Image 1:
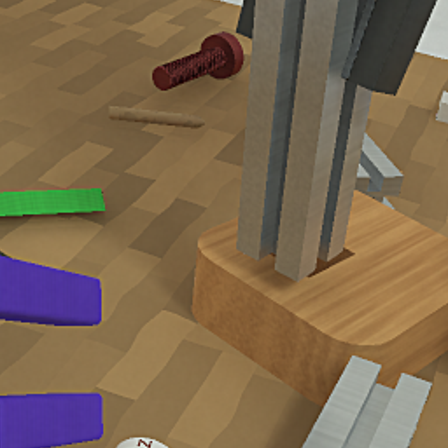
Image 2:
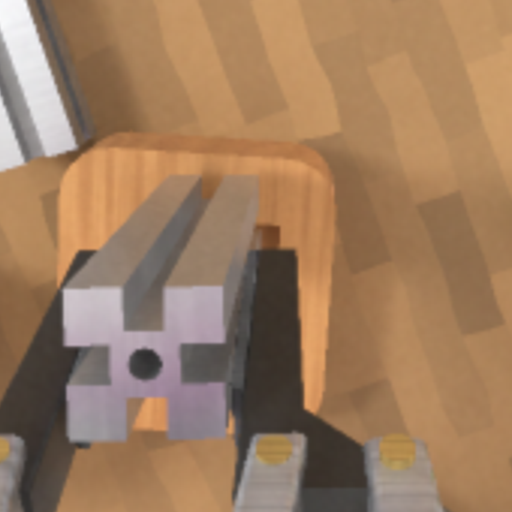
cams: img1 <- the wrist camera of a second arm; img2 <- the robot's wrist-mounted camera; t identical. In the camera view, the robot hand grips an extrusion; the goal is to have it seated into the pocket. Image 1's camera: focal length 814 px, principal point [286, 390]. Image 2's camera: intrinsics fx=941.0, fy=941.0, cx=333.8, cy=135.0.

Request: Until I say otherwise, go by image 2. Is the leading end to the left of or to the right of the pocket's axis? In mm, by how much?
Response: 7.5 mm left
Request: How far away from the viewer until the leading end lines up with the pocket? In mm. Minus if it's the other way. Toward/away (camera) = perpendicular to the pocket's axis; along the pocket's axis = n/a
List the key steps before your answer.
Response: Image 2: leading end at [214, 218], pocket at [233, 265]
Image 1: leading end at [290, 250], pocket at [304, 248]
Let g be the gap along the axis, d the offset away from image 2's camera, and s the offset to the right in image 2
s ≈ -7.5 mm
In image 2 it looks -8.9 mm out along the axis: 0.32 g + 0.95 d + 0.05 s = -8.9
In image 1 it looks -1.0 mm out along the axis: 0.86 g + 0.32 d + 0.39 s = -1.0
Solving: g = 6.4 mm, d = -11.1 mm
Answer: 11.1
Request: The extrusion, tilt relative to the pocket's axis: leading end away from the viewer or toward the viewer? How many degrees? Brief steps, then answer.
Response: If it were straight, the extrusion would be seen about 16° from end-on
It's seen about 13° from end-on
Its rear end leans 16 - 13 = 3° toward the viewer, so its leading end points away from the viewer
Answer: 3 deg away
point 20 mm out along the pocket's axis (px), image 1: [317, 183]
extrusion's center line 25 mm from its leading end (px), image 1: [301, 162]
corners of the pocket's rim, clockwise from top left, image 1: [252, 243], [300, 222], [355, 254], [309, 277]
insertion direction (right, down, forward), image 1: [-0.15, 0.75, 0.64]
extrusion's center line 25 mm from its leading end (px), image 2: [202, 244]
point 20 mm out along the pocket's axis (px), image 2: [225, 295]
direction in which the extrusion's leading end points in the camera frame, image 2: [-0.03, -0.11, 0.99]
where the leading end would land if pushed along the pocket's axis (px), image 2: [217, 211]
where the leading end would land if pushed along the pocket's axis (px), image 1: [286, 270]
